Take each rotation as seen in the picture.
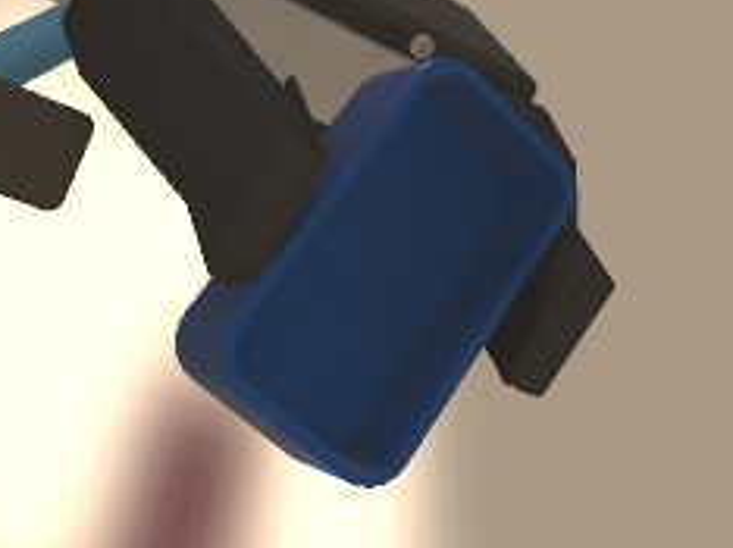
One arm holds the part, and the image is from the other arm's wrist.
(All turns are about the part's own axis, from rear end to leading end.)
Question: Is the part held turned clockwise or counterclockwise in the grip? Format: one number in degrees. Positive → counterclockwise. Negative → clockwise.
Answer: -18
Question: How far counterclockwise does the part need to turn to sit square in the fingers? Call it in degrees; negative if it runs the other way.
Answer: 18
